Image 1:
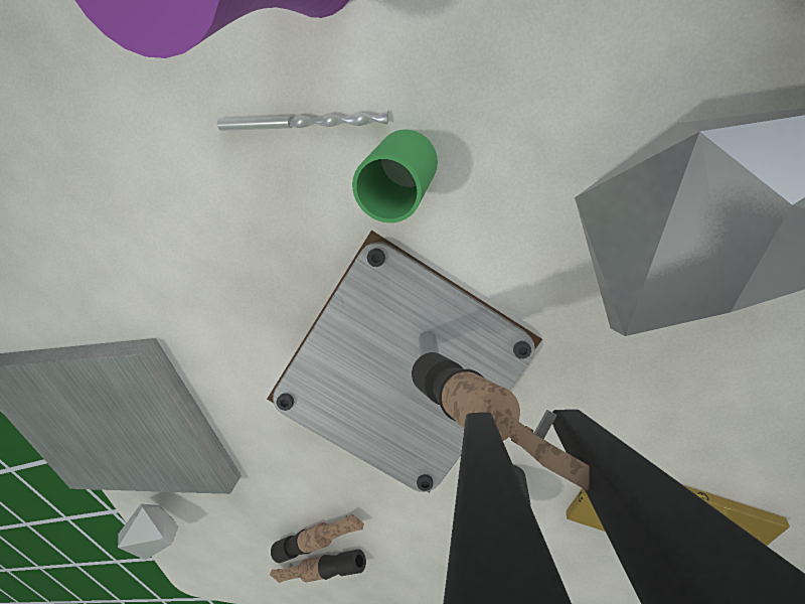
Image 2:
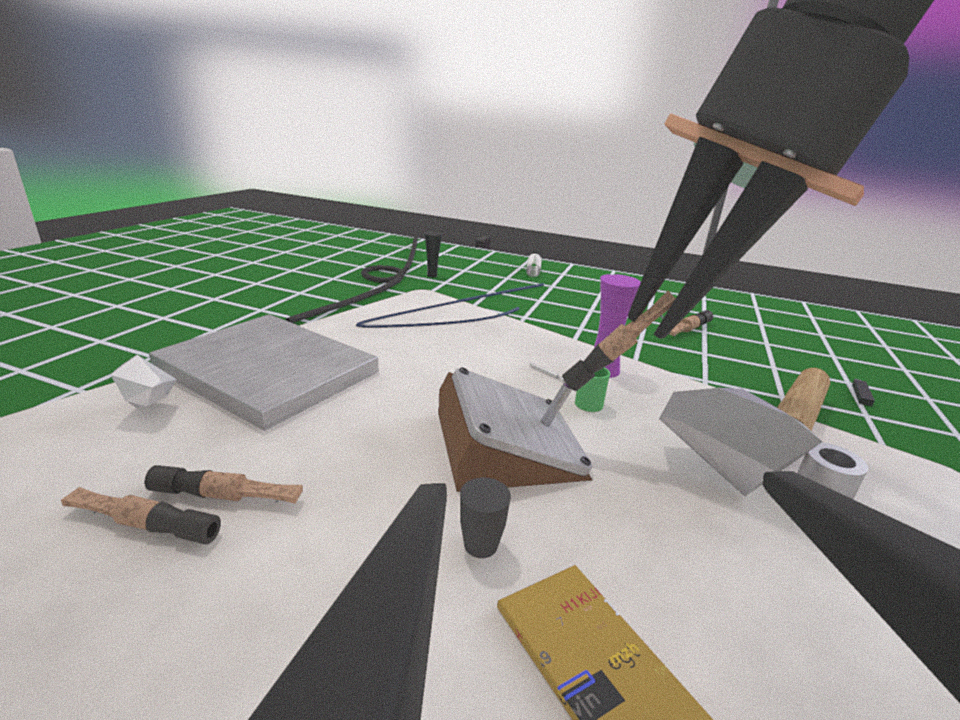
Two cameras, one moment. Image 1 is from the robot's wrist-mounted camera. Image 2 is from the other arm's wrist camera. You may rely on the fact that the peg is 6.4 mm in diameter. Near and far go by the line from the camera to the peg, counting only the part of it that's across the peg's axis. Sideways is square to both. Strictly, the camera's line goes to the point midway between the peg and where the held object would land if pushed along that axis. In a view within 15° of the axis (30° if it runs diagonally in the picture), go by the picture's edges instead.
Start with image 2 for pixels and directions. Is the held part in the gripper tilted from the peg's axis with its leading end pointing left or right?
Left
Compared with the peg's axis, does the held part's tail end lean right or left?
Right
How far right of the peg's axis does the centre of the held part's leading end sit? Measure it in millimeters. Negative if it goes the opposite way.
-0.4
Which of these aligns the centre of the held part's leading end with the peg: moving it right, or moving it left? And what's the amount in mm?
Right, 0.4 mm
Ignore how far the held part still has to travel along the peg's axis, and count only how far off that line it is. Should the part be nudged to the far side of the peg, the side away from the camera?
Yes
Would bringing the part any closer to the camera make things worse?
Yes
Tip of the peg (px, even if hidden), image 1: (430, 366)
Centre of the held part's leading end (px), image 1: (431, 372)
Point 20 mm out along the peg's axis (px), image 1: (434, 393)
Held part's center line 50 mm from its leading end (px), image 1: (507, 424)
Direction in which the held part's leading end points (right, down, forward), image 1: [-0.25, -0.07, 0.97]
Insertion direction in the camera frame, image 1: [0.01, -0.23, 0.97]
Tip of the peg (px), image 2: (568, 386)
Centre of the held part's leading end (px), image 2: (569, 383)
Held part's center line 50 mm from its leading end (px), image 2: (639, 324)
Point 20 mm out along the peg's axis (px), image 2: (586, 356)
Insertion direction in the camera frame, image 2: [-0.45, 0.83, 0.32]
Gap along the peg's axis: 2.1 mm
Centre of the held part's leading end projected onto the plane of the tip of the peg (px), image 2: (567, 386)
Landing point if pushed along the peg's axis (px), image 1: (430, 370)
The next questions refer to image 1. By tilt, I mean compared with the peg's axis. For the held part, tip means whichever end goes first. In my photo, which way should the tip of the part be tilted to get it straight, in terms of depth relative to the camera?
Toward the camera
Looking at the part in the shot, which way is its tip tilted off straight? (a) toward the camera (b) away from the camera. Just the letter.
b
